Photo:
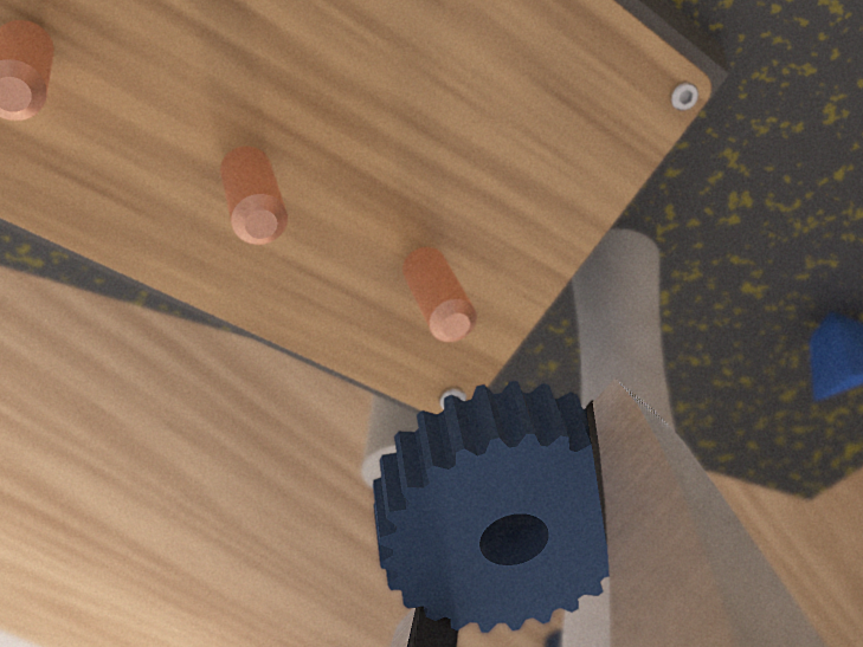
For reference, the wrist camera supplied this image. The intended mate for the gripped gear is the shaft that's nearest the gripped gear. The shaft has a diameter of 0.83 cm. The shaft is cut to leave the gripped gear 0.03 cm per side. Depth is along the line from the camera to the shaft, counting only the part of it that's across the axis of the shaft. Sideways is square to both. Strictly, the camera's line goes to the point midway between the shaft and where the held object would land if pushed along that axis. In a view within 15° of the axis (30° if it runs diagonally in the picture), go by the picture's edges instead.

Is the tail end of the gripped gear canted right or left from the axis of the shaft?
Left
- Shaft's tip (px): (456, 325)
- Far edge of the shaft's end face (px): (461, 336)
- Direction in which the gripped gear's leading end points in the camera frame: [-0.19, -0.52, 0.83]
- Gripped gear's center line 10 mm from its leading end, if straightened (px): (523, 531)
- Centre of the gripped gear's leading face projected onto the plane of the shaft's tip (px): (428, 337)
